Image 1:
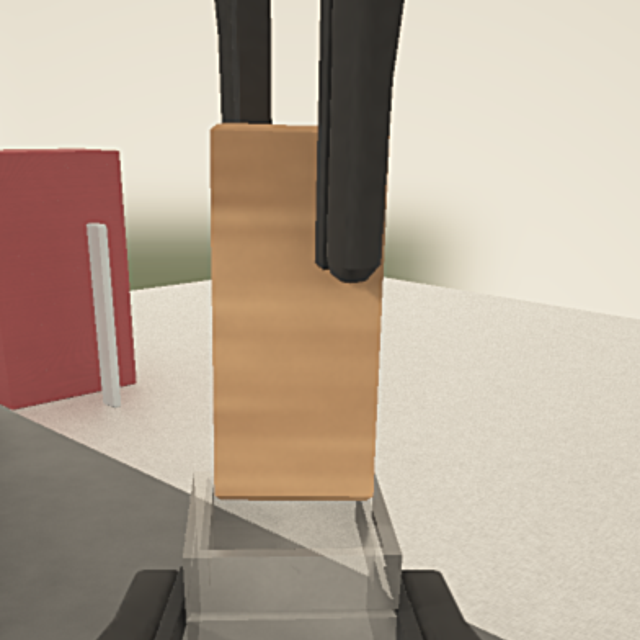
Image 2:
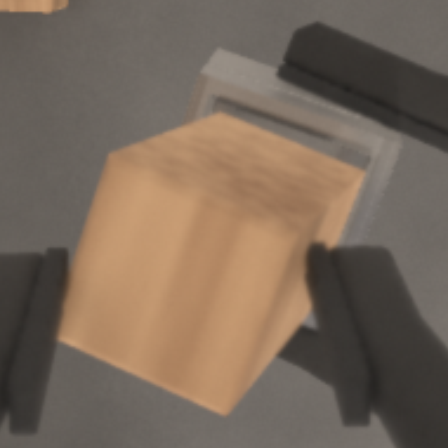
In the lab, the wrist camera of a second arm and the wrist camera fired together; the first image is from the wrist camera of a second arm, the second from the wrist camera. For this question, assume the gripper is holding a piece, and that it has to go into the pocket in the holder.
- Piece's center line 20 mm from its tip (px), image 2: [222, 245]
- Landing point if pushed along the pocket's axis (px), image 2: [268, 204]
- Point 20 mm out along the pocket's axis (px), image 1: [289, 353]
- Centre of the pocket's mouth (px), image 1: [288, 509]
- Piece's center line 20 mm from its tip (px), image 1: [293, 318]
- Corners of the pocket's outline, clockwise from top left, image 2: [214, 102], [371, 158], [314, 306], [163, 252]
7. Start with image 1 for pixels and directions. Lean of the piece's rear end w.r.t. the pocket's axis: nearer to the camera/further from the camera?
Further
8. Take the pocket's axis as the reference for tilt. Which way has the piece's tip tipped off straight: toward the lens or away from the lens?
Toward the lens, by 11°.
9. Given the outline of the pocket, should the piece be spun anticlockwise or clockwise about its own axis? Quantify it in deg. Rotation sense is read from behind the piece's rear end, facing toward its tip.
Anticlockwise, 1°
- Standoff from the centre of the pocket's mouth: 3.6 mm
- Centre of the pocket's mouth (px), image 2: [265, 206]
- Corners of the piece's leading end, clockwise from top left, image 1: [226, 470], [351, 470], [365, 501], [221, 500]
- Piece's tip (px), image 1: [291, 484]
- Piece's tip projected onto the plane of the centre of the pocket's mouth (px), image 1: [290, 510]
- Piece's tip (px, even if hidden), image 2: [266, 212]
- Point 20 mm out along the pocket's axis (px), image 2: [254, 253]
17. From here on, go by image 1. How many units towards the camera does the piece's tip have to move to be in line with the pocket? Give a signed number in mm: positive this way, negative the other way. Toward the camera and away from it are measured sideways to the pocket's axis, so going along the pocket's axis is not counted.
-0.3
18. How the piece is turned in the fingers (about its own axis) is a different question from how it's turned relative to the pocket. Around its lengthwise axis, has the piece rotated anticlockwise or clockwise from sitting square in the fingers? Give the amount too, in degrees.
Clockwise, 21°
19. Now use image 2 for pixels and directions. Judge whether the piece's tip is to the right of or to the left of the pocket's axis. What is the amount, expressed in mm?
Right, 0.4 mm
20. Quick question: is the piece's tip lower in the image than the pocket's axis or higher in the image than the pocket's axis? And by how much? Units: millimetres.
Higher, 0.2 mm
